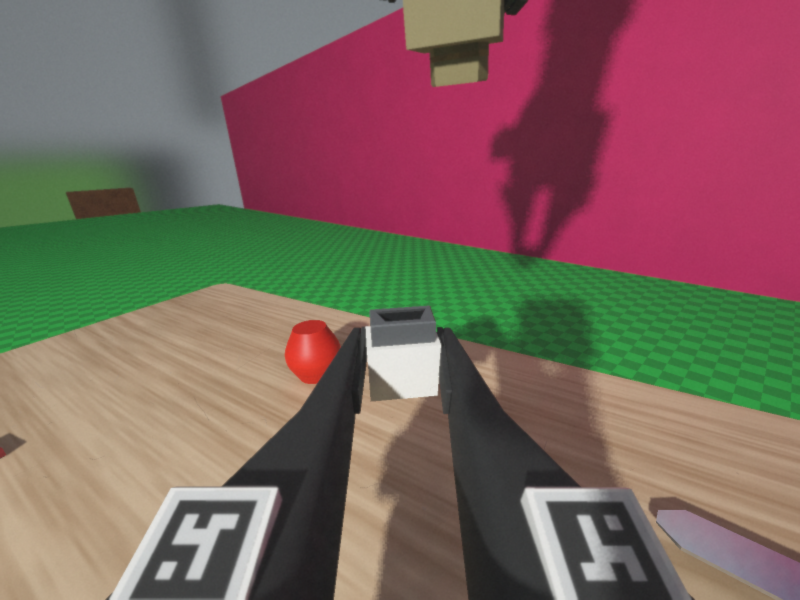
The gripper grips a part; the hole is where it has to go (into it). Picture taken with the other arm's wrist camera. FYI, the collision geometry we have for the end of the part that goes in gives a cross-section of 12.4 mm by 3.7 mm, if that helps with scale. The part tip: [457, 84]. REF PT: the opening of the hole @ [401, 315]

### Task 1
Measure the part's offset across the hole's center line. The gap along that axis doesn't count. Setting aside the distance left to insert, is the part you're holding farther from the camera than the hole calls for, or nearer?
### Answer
Farther
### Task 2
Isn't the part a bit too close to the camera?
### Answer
No
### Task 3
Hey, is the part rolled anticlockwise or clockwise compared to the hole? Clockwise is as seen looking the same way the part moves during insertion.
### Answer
Clockwise
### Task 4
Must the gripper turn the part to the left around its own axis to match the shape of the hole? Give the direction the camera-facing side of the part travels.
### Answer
No
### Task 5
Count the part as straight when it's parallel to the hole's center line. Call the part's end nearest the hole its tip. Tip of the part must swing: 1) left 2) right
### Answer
1
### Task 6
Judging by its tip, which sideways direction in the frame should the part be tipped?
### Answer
Left
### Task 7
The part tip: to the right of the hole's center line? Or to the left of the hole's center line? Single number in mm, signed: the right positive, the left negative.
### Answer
12.2
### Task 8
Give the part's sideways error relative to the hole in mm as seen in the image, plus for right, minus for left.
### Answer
+12.2 mm
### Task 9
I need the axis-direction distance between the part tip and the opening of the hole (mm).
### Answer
59.3
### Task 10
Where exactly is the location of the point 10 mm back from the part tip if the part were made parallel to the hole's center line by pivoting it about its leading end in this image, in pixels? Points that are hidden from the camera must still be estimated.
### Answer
[461, 24]
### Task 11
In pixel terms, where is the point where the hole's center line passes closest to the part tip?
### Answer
[400, 84]
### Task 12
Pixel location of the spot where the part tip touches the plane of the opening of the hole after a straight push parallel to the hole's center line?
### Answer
[442, 314]
